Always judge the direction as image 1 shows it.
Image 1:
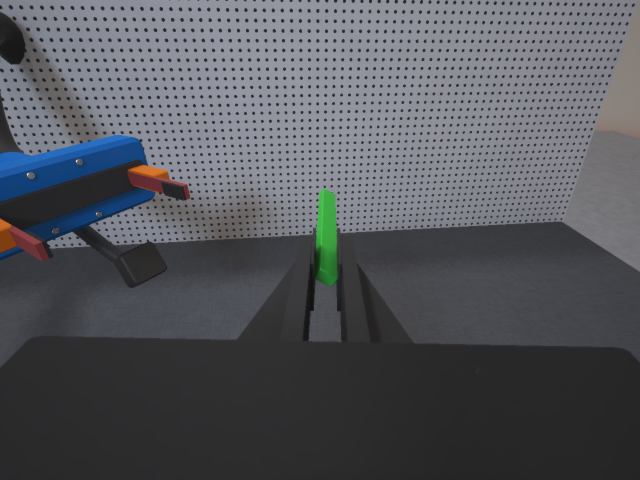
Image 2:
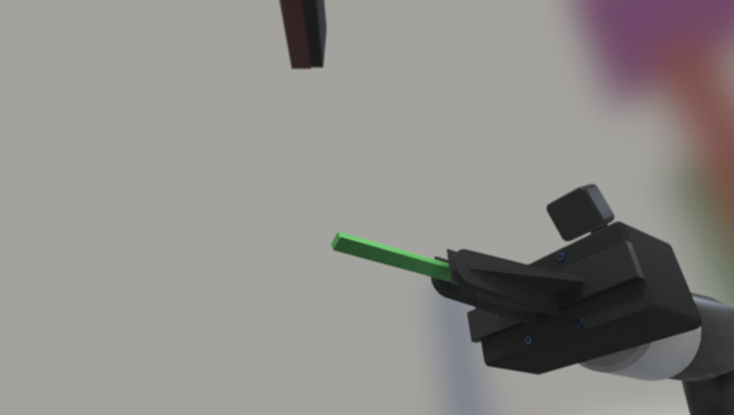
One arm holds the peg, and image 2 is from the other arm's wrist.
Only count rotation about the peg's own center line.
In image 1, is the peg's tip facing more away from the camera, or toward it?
away
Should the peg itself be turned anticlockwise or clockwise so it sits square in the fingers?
anticlockwise
